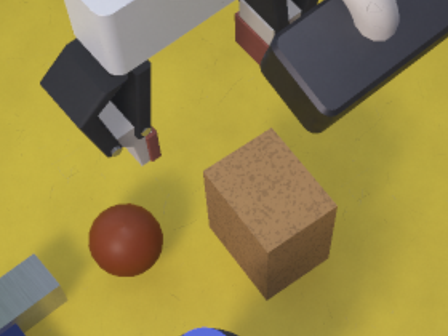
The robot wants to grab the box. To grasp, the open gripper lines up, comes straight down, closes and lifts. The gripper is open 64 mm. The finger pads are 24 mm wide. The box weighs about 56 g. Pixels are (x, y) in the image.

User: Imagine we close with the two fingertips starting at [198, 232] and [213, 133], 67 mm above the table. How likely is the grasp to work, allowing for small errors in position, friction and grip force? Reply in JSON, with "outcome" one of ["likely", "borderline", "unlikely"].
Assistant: {"outcome": "unlikely"}
